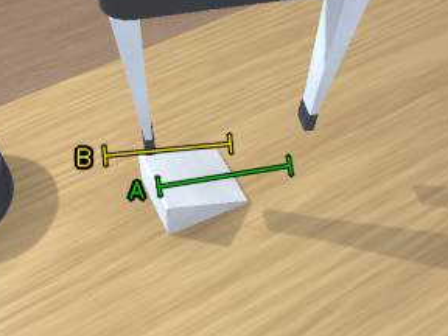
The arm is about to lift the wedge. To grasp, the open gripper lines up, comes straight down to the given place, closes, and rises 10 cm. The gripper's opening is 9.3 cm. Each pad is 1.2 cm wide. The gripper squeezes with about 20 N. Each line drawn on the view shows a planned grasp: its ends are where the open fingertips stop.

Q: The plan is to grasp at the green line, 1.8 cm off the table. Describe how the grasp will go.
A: A finger hits the wedge on the way in.
